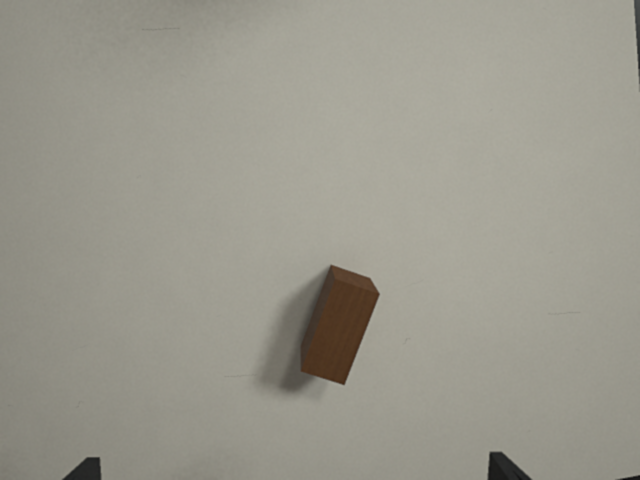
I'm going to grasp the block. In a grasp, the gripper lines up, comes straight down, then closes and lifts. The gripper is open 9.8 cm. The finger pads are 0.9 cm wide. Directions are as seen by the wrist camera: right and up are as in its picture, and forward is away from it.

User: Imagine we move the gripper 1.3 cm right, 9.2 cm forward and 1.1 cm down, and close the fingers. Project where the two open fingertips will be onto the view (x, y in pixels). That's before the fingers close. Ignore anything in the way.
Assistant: [226, 395] and [443, 393]

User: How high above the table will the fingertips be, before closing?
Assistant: 2.1 cm

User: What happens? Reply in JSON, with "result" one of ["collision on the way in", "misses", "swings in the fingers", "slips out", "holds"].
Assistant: {"result": "misses"}

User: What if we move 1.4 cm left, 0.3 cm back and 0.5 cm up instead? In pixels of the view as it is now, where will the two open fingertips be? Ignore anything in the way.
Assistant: [36, 457] and [436, 452]
